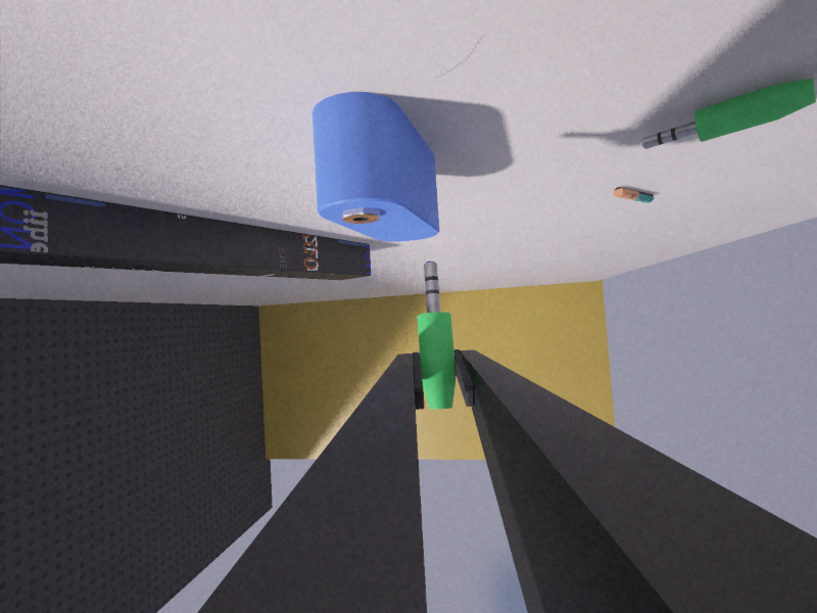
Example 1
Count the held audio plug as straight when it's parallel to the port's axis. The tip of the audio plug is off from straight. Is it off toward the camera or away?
away
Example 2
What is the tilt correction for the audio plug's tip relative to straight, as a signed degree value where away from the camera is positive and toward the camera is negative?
-10°
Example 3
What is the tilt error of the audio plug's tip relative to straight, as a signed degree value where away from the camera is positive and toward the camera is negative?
+10°
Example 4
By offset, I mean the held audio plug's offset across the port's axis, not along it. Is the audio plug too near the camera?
No
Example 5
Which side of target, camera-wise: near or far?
Far.
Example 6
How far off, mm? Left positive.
-16.8 mm
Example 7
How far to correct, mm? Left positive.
16.8 mm
